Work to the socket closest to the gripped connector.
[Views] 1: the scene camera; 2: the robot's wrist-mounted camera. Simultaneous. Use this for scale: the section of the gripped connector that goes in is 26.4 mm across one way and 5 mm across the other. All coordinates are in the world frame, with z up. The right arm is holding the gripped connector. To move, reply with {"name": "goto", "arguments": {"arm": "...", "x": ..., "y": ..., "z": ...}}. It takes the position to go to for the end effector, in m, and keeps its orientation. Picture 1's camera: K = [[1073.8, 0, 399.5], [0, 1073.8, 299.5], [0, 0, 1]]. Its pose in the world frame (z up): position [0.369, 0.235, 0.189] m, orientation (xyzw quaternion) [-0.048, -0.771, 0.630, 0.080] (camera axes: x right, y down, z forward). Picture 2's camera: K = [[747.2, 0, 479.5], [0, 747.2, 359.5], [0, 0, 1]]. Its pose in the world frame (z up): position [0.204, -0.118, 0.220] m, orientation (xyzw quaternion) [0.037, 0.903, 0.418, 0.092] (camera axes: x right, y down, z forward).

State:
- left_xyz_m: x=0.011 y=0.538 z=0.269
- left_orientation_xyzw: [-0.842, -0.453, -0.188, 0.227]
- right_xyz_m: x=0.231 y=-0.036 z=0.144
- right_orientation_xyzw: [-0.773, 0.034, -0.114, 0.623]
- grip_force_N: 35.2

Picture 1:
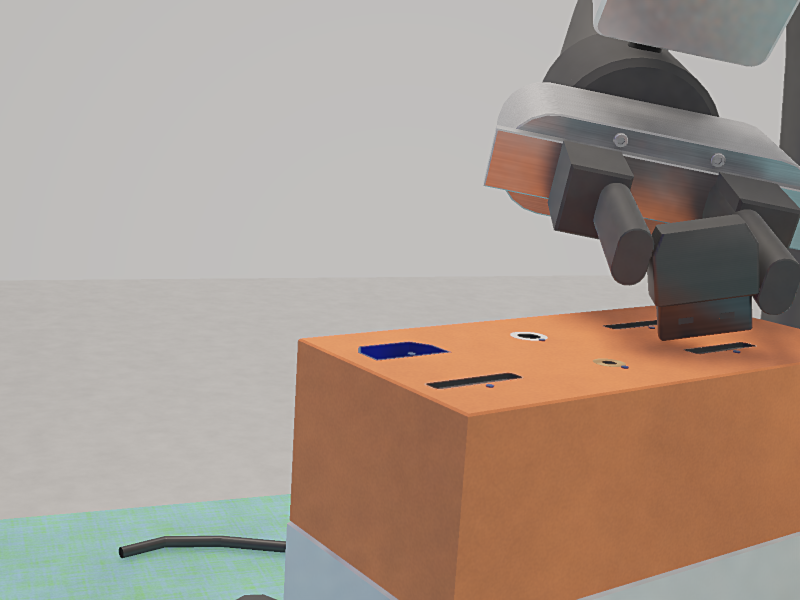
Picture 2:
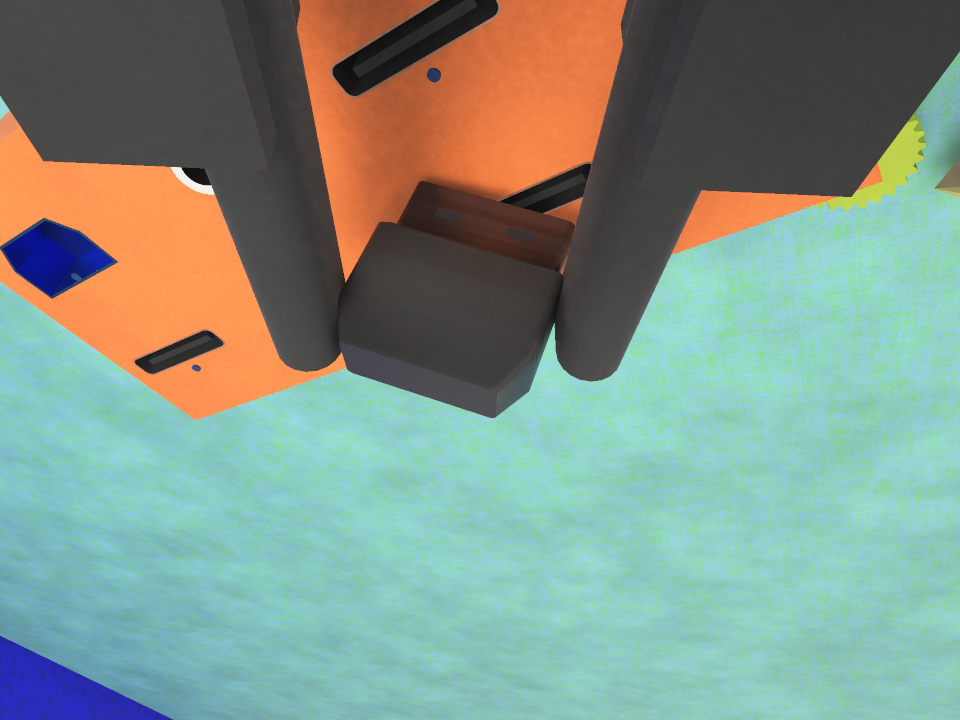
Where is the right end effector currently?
x=0.231 y=-0.036 z=0.144
